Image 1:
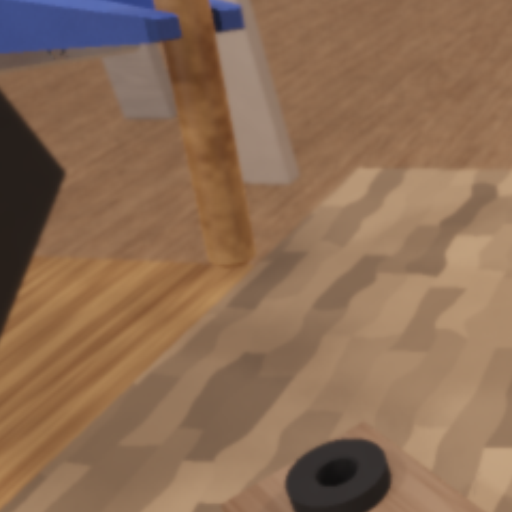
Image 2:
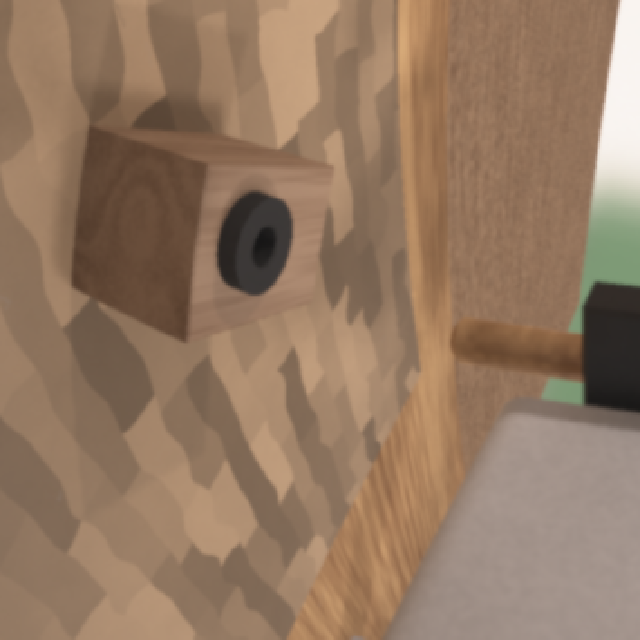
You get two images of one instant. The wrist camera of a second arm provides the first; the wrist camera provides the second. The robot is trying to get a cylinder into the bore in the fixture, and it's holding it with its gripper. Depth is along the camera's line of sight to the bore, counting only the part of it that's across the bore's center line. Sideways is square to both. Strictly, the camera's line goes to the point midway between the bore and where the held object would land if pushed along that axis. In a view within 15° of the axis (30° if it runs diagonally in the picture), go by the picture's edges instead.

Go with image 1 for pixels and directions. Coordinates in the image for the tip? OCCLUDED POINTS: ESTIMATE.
(233, 262)
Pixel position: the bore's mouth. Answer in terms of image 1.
(336, 470)
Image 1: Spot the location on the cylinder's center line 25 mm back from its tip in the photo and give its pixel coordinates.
(212, 155)
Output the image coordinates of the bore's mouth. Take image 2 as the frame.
(265, 246)
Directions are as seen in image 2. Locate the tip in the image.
(456, 338)
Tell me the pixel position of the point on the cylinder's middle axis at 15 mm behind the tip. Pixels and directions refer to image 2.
(521, 349)
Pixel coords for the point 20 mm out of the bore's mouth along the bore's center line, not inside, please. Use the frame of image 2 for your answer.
(328, 268)
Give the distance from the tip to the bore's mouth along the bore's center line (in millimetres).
60
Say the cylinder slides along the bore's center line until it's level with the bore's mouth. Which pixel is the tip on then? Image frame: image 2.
(238, 265)
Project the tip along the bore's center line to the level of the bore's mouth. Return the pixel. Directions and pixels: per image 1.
(302, 459)
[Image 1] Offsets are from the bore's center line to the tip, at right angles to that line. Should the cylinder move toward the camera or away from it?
toward
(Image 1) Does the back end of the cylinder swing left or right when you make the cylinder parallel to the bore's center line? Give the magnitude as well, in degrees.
7 deg left
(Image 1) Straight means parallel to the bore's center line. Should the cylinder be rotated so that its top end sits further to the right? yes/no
no
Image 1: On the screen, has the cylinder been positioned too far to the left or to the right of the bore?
It has been positioned too far to the left.
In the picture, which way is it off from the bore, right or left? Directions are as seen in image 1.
left
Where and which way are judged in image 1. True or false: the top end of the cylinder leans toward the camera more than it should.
False
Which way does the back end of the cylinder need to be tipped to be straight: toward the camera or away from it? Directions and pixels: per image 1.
The back end needs to be tipped toward the camera.
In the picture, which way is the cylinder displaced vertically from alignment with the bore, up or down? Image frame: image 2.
Down
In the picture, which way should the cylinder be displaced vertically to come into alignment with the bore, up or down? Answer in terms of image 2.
Up
